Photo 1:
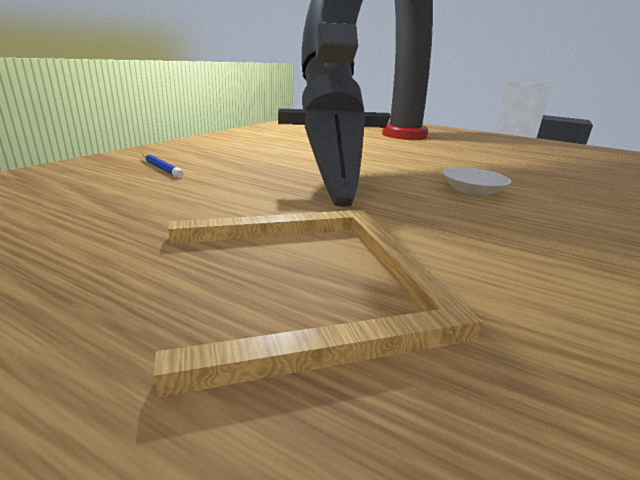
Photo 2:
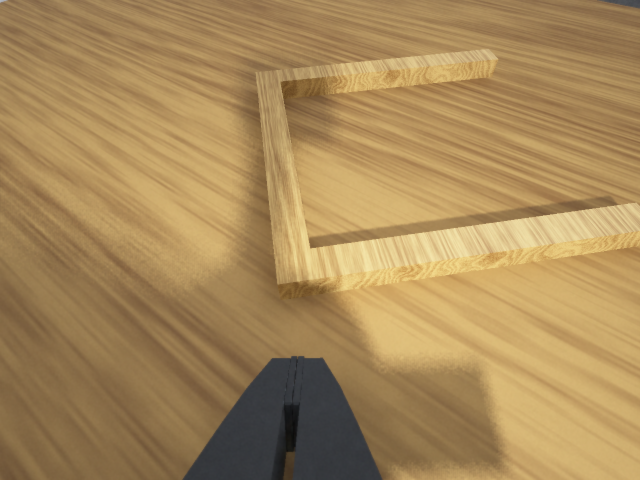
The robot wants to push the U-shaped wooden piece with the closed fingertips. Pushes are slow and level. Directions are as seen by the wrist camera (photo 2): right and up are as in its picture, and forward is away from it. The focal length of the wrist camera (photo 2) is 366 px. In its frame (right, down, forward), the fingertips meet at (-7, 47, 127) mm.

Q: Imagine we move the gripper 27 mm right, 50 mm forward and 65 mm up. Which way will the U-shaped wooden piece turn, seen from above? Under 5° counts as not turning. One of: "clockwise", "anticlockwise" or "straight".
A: straight

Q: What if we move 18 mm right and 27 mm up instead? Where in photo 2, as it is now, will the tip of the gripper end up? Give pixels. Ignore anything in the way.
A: (351, 298)
